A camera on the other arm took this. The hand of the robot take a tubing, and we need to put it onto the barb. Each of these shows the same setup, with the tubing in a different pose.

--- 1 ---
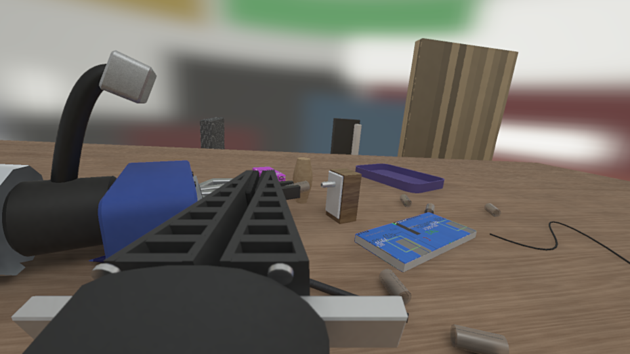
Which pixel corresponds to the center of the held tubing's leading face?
[307, 185]

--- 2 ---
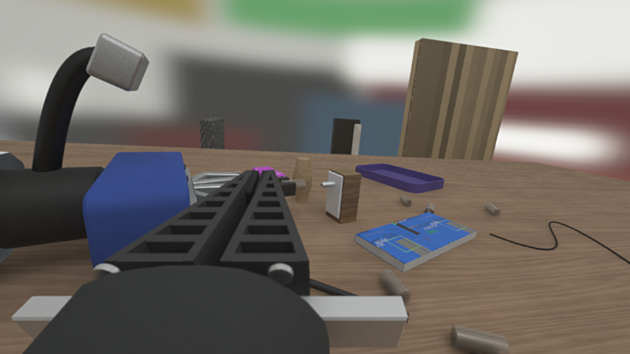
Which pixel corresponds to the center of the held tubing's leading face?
[303, 184]

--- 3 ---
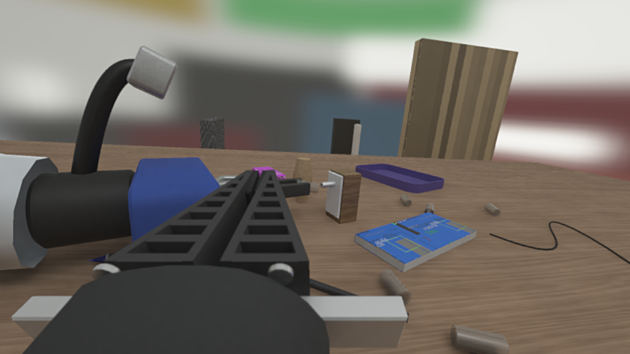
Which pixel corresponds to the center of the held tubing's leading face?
[317, 188]

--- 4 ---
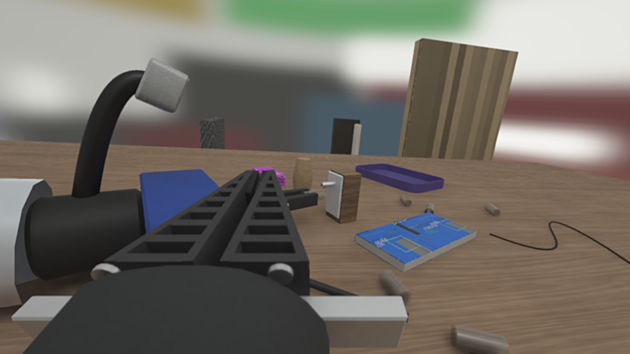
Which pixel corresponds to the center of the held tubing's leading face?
[322, 194]

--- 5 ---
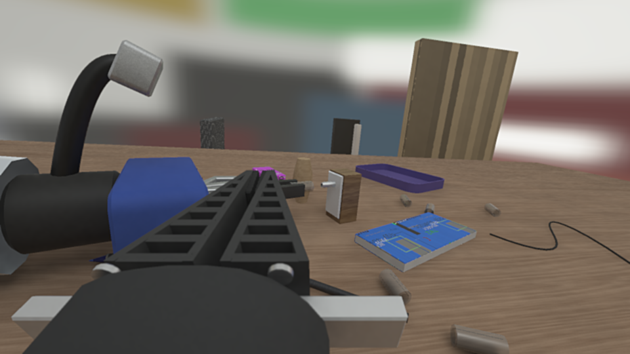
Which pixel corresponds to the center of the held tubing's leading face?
[311, 186]
